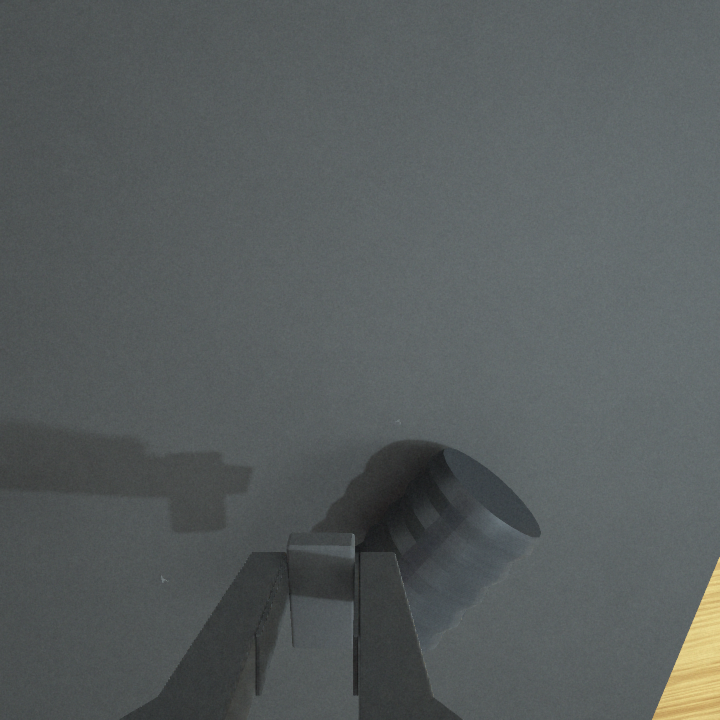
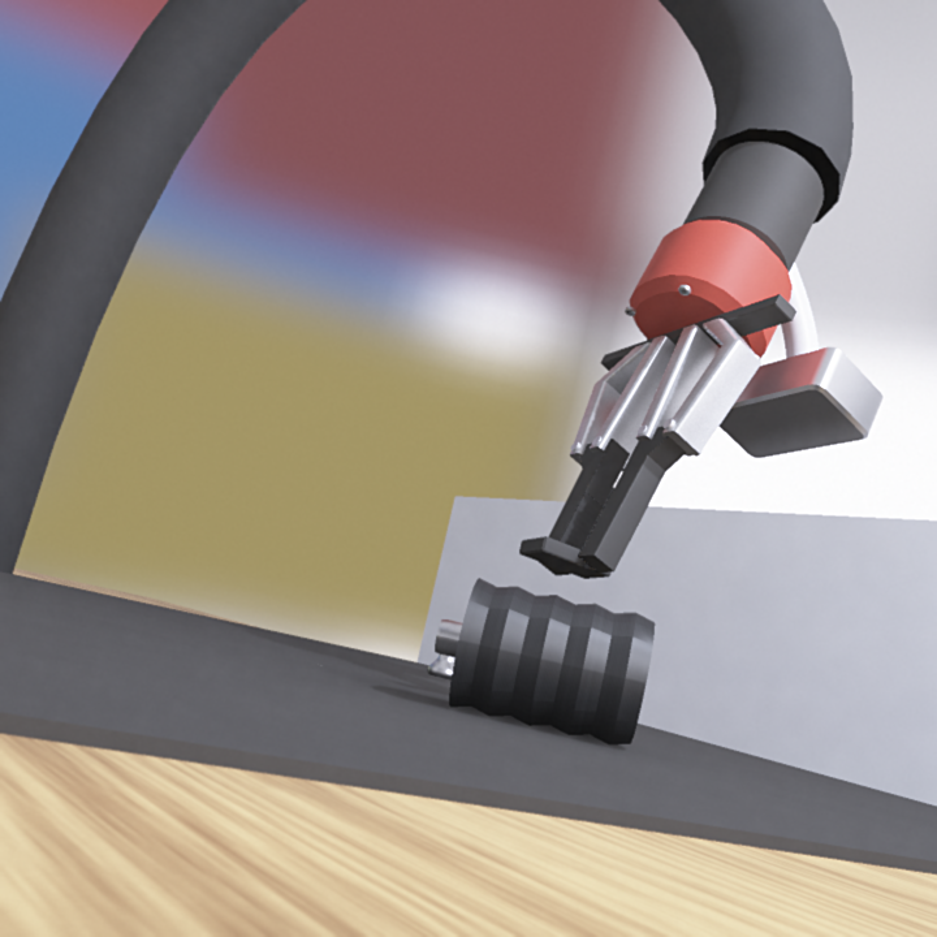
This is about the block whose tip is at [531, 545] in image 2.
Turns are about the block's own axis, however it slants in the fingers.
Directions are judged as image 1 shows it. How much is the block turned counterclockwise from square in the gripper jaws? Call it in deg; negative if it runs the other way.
-1
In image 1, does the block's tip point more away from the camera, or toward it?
away
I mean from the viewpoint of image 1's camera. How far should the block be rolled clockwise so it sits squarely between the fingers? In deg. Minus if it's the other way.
-1
